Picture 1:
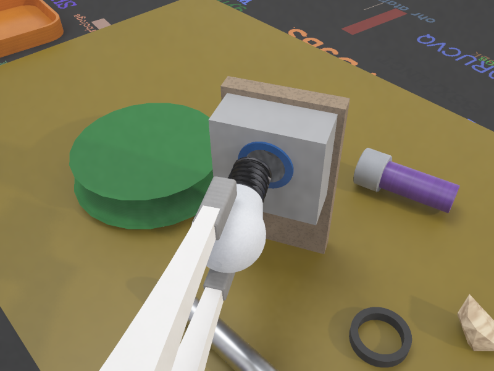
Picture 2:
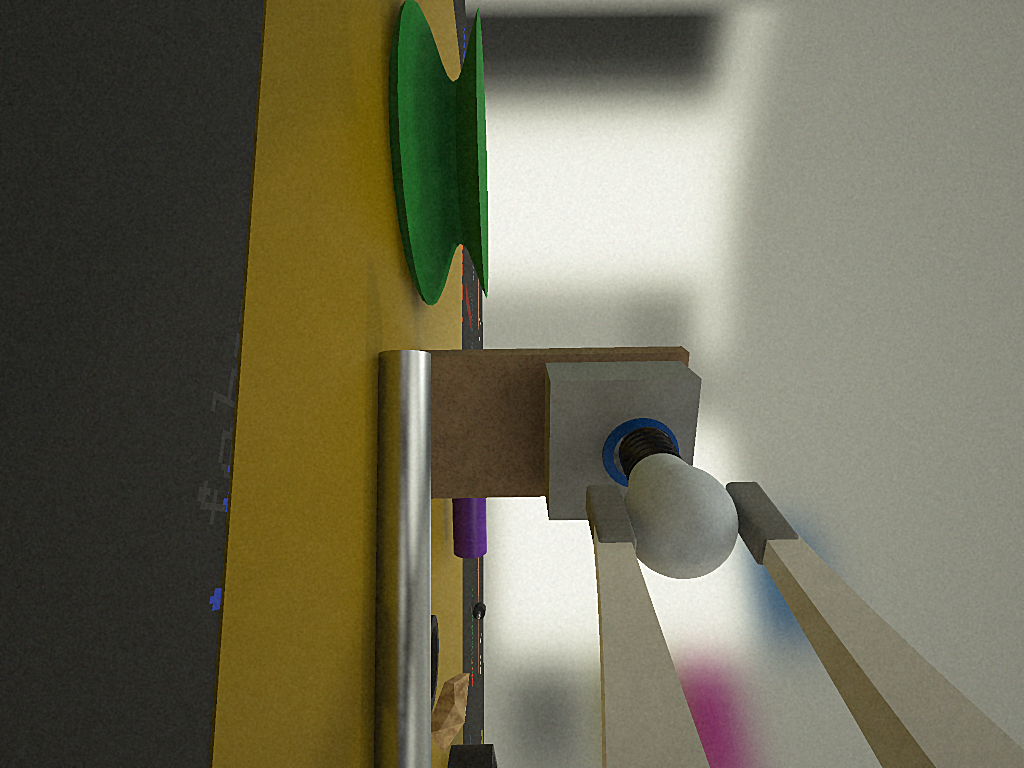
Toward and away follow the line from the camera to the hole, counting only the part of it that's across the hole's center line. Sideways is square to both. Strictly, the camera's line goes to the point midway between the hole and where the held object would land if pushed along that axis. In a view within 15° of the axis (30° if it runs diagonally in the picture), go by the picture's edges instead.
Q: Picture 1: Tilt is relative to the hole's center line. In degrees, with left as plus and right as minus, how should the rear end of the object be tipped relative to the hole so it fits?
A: +5°
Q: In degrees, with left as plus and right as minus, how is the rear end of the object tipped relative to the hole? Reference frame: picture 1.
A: -5°
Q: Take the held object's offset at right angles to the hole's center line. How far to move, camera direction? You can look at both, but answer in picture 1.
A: 1.3 mm toward the camera.
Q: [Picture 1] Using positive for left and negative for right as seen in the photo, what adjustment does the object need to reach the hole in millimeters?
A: -3.6 mm
